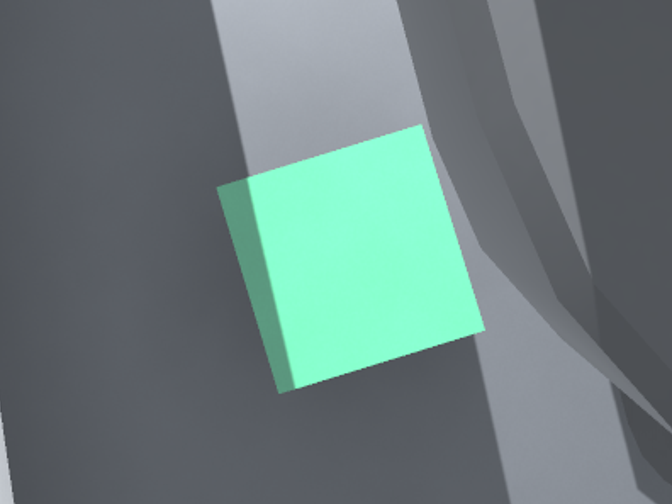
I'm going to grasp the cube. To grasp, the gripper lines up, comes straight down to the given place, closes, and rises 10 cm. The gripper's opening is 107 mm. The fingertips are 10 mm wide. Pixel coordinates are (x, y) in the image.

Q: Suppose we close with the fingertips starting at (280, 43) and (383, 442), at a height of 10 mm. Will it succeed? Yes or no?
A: Yes
